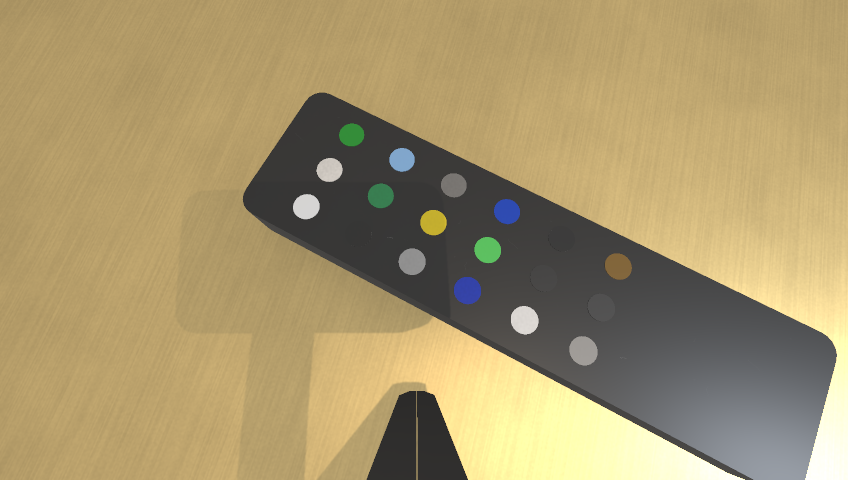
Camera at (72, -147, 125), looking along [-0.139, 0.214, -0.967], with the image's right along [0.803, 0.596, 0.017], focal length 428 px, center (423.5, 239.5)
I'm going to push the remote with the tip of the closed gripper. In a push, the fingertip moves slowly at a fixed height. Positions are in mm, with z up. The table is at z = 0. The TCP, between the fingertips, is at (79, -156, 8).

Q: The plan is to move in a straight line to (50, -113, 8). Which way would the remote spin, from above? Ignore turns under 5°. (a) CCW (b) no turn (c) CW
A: c

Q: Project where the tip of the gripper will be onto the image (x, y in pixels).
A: (427, 208)

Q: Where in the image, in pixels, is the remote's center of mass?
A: (521, 276)
